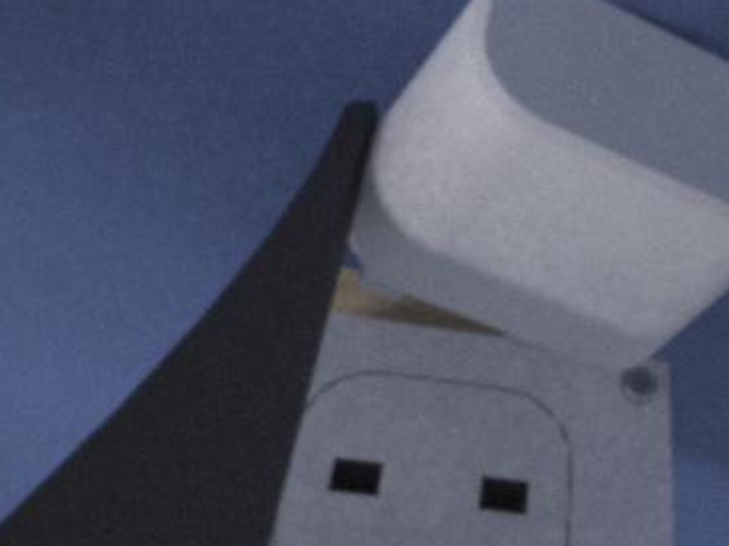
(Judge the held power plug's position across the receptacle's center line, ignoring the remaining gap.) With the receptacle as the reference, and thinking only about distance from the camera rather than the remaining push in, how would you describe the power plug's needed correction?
Closer to the camera
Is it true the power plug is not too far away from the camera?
No
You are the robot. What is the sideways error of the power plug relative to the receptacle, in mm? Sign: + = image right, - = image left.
-4.2 mm
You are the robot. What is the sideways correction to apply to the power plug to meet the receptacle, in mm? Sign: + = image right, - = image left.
+4.2 mm
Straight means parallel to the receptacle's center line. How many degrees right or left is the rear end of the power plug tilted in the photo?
18° right.
